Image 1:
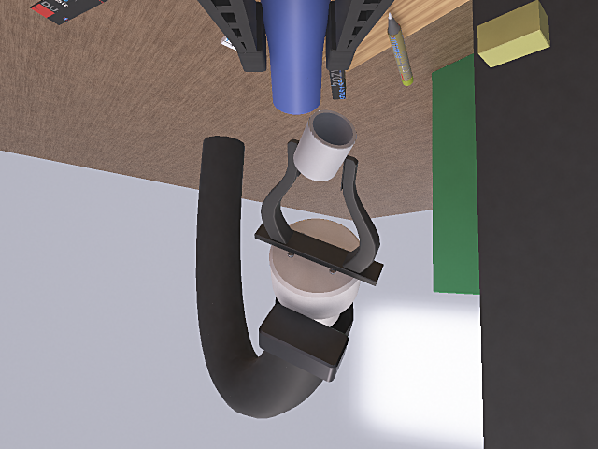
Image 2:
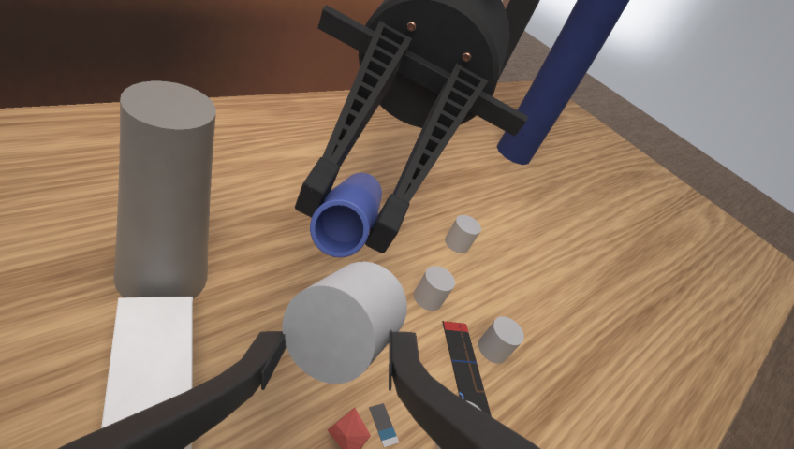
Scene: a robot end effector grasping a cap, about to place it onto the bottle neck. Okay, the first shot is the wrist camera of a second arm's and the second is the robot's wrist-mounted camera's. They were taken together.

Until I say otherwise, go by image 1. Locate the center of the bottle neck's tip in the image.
(296, 100)
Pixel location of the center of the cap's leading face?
(333, 128)
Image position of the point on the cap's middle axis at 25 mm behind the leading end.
(316, 160)
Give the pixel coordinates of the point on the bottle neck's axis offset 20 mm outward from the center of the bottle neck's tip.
(297, 138)
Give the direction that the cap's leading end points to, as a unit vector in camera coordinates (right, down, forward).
[0.29, -0.50, -0.82]
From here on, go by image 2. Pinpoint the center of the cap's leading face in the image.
(366, 302)
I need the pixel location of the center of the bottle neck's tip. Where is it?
(339, 229)
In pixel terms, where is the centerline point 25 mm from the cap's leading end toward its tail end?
(330, 332)
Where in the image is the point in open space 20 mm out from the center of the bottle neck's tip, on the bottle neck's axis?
(332, 240)
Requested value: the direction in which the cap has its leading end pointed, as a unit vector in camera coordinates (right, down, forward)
[0.32, -0.15, 0.94]
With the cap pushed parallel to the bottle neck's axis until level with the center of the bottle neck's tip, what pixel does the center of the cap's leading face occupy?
(370, 280)
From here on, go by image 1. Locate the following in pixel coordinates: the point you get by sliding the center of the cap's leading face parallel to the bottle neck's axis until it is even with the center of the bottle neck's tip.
(336, 85)
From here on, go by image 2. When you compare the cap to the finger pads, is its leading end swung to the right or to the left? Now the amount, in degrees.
right, 19 deg
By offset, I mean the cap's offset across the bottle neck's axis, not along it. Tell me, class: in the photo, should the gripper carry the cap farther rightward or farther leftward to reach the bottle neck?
It should carry it farther leftward.
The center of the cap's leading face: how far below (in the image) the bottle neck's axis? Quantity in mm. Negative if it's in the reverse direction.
19
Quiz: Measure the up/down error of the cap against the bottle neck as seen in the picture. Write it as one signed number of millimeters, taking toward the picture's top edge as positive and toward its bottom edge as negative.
-19 mm
